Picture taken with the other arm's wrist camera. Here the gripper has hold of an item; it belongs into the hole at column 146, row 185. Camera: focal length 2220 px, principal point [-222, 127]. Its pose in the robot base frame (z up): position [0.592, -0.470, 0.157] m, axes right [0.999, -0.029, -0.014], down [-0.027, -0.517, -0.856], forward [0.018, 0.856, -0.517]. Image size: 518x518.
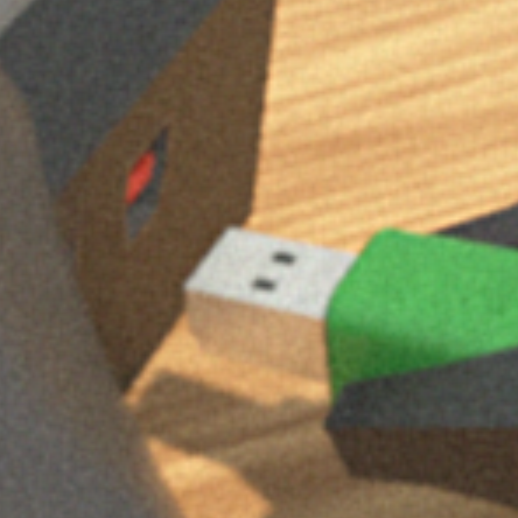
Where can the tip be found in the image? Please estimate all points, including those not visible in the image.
[209, 294]
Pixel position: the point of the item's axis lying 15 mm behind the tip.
[396, 336]
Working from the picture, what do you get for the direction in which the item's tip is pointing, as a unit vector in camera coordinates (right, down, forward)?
[-0.80, -0.17, 0.57]
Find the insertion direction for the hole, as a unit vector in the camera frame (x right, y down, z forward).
[-0.87, -0.24, 0.43]
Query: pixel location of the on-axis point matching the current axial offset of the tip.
[243, 212]
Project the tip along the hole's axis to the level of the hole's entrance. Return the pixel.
[110, 265]
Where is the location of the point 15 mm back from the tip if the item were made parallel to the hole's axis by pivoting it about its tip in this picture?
[401, 350]
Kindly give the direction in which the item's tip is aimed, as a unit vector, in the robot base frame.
[-0.79, 0.60, -0.14]
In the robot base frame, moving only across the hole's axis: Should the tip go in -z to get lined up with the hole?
No
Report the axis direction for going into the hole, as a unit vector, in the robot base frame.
[-0.86, 0.52, 0.00]
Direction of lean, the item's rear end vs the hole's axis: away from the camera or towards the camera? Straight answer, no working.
Towards
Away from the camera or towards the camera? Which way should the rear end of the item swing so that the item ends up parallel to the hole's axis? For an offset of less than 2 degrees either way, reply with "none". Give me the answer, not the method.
Away
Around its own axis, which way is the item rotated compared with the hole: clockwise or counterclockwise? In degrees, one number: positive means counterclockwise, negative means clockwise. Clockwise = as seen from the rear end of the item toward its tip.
6
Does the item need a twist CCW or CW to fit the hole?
It needs a 6° twist CW.
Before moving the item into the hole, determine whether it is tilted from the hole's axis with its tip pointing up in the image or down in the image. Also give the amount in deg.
3 degrees down
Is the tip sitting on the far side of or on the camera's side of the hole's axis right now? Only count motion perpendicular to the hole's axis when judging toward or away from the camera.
Camera's side
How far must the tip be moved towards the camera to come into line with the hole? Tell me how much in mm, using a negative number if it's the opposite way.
-3.6
